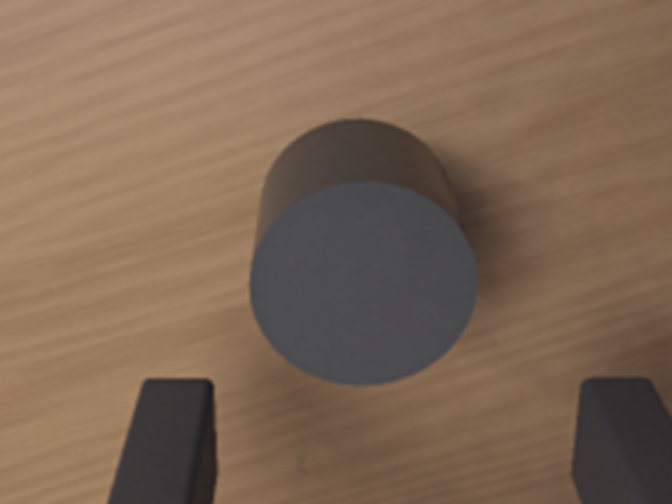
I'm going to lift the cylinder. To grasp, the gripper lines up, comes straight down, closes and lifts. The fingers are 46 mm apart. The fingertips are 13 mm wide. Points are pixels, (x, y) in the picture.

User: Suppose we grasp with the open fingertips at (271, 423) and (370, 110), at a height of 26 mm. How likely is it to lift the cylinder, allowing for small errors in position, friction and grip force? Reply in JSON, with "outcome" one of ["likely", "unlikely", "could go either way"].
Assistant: {"outcome": "could go either way"}
